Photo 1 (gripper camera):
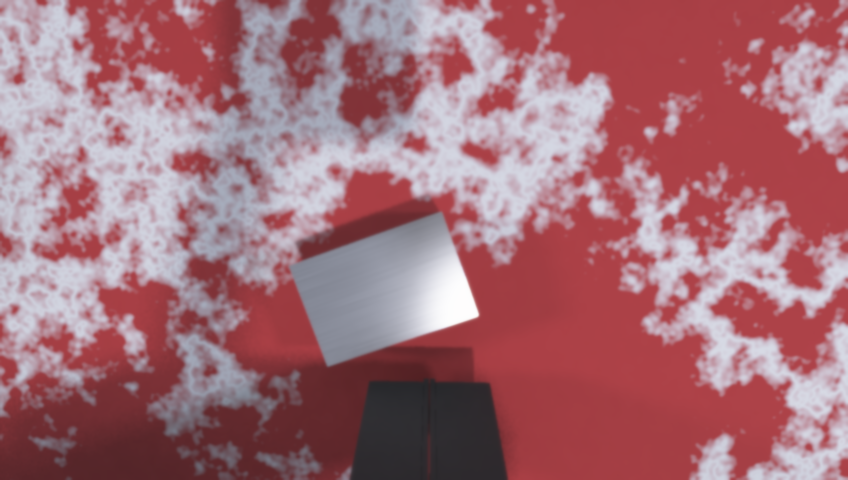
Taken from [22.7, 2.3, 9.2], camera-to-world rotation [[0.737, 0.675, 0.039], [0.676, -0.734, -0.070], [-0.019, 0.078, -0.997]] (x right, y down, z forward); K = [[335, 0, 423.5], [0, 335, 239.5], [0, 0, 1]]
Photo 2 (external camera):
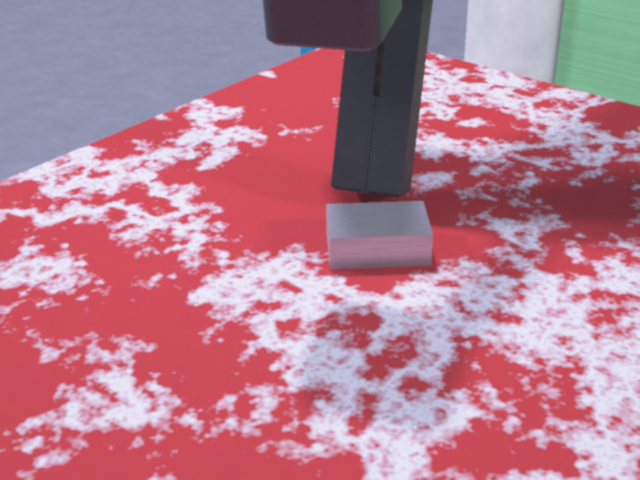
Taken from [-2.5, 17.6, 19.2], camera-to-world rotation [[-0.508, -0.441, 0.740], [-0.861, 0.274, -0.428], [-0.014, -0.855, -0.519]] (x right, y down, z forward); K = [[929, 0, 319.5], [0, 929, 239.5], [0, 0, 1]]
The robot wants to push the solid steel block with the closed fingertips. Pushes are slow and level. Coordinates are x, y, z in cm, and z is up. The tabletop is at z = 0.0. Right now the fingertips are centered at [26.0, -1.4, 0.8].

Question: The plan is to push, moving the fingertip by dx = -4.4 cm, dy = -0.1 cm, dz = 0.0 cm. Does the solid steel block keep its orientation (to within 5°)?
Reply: No
